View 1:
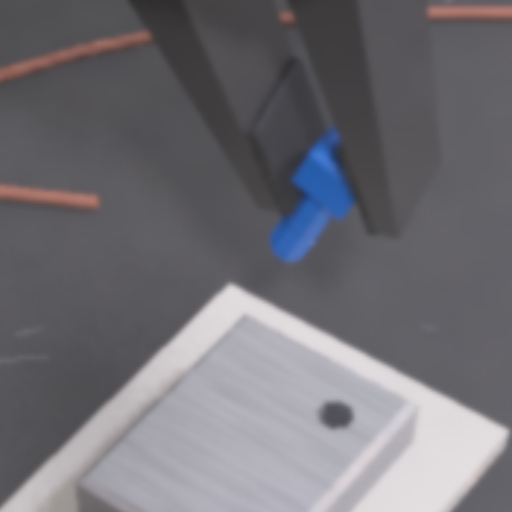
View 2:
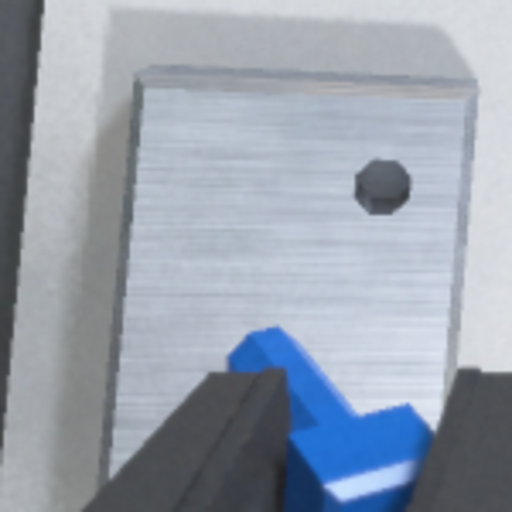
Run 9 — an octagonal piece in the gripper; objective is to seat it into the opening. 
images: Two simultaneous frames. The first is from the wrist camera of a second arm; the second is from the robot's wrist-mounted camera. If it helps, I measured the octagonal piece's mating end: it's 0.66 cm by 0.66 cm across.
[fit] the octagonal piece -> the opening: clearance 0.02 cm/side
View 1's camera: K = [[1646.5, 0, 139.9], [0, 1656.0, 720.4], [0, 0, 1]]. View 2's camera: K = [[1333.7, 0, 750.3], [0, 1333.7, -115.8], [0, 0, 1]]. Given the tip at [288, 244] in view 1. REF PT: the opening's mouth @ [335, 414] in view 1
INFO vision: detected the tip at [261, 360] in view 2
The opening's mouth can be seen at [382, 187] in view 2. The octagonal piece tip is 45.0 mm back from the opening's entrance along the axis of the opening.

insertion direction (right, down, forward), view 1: [0.03, 0.52, 0.85]
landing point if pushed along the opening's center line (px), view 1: [277, 420]
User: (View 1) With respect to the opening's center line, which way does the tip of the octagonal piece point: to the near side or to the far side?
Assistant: far side
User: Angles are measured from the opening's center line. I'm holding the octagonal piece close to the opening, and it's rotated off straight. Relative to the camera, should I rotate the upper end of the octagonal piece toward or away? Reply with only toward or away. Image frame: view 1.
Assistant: away
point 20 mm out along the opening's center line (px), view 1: [343, 341]
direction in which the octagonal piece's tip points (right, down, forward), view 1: [-0.23, 0.17, 0.96]
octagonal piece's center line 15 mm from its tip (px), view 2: [314, 431]
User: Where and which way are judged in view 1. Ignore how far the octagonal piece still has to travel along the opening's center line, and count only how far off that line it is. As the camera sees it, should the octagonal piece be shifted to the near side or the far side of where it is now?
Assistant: the far side
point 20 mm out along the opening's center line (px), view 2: [374, 220]
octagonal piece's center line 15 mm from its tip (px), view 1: [316, 203]
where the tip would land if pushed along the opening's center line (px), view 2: [309, 247]
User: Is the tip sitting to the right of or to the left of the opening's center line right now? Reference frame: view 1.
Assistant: left
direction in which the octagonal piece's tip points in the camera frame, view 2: [-0.60, -0.13, 0.79]
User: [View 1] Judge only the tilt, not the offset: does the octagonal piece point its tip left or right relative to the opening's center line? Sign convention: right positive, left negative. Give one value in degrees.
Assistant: -17
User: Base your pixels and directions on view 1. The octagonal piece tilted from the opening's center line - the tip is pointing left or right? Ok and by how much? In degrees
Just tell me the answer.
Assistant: left, 17 deg
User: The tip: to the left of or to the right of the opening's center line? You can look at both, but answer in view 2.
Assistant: left
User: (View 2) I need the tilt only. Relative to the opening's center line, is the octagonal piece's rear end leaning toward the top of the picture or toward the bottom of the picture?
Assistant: down
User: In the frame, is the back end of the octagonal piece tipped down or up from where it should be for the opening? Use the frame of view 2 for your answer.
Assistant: down
